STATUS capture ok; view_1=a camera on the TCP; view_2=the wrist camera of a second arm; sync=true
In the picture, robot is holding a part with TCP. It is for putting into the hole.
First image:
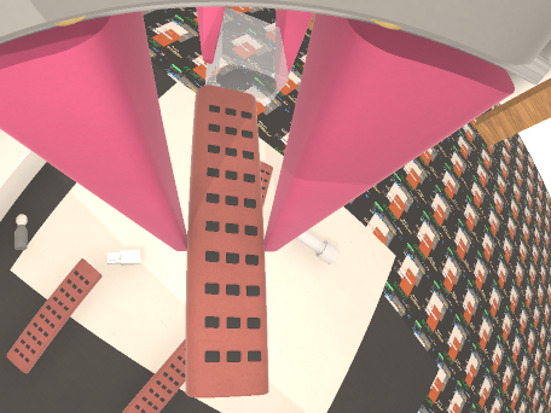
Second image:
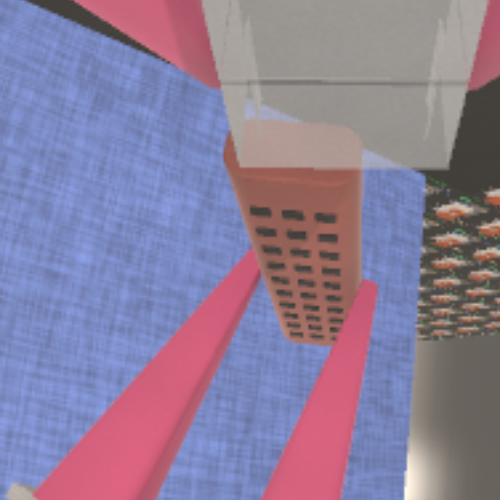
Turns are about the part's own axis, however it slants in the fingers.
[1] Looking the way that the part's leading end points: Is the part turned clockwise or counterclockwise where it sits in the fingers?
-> Clockwise
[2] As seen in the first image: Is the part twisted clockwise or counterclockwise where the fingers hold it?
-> Clockwise
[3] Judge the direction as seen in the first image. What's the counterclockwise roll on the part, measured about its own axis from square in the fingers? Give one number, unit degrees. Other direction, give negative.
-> -17
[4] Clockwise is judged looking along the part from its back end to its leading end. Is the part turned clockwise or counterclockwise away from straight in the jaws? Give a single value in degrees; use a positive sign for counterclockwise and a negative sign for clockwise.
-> -17
